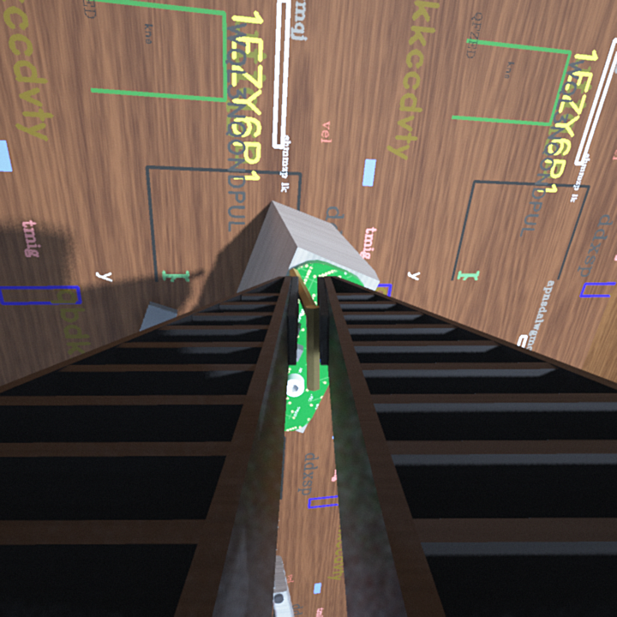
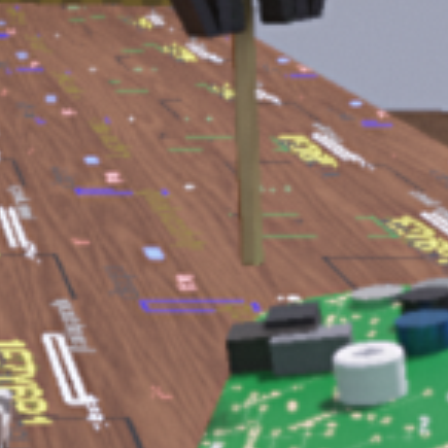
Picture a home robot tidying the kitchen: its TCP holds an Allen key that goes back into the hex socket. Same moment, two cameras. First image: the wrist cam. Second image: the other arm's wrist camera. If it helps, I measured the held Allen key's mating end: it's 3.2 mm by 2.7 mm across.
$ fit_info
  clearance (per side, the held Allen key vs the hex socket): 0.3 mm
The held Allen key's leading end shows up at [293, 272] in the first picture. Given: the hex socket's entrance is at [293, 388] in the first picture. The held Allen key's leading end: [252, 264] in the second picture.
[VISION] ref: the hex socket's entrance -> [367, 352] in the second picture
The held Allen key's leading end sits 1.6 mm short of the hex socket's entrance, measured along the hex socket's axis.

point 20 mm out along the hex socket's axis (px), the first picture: [291, 420]
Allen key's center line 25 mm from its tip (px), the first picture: [300, 288]
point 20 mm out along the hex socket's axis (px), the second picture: [344, 169]
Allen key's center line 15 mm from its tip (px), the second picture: [247, 150]
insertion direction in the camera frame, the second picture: [0.19, 0.94, 0.27]
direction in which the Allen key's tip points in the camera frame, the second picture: [0.07, 0.98, 0.17]
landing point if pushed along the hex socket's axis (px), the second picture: [253, 276]
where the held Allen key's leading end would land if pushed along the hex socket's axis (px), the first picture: [293, 271]
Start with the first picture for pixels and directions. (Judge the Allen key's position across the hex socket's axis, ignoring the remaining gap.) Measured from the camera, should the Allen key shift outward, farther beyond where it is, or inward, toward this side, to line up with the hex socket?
Outward
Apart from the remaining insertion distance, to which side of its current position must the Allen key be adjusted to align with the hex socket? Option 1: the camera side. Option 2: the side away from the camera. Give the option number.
2
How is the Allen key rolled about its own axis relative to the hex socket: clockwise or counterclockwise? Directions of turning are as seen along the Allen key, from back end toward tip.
counterclockwise
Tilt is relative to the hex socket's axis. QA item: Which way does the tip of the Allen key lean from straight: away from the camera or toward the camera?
The tip leans 7° away from the camera.
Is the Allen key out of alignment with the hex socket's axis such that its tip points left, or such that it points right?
left
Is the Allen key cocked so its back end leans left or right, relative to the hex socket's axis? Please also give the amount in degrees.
7 degrees right
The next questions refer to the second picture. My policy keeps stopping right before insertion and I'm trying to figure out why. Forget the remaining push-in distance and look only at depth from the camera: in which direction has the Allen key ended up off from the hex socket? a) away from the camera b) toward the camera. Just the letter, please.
a
